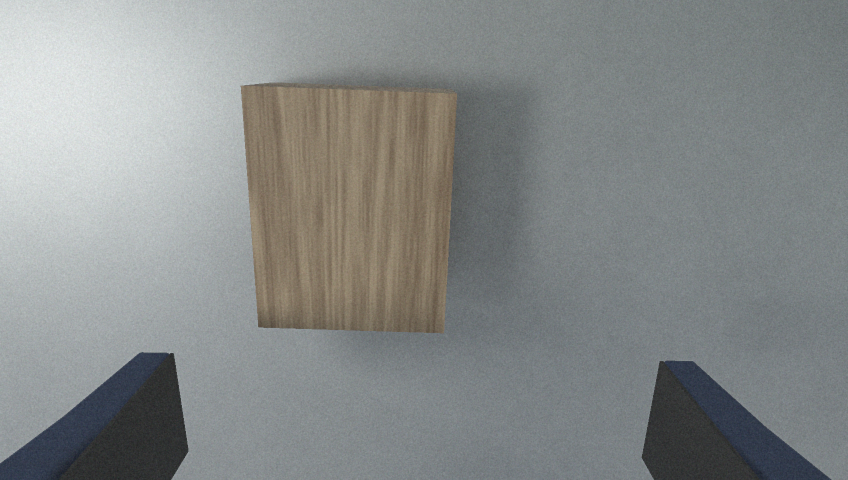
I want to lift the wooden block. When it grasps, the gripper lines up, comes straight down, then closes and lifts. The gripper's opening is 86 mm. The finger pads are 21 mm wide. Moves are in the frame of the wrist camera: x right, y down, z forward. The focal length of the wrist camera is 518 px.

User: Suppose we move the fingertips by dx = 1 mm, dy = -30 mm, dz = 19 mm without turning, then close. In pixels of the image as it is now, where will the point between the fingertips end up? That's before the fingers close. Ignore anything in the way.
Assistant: [421, 241]

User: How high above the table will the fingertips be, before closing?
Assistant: 8 mm

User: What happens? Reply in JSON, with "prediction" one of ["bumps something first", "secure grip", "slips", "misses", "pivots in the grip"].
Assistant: {"prediction": "secure grip"}

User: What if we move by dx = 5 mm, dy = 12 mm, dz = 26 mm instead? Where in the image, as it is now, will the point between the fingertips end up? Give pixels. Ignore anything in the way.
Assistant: [438, 422]

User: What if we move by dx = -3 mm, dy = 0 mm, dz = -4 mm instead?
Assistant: [397, 414]

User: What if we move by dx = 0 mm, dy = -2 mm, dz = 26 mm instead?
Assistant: [418, 361]
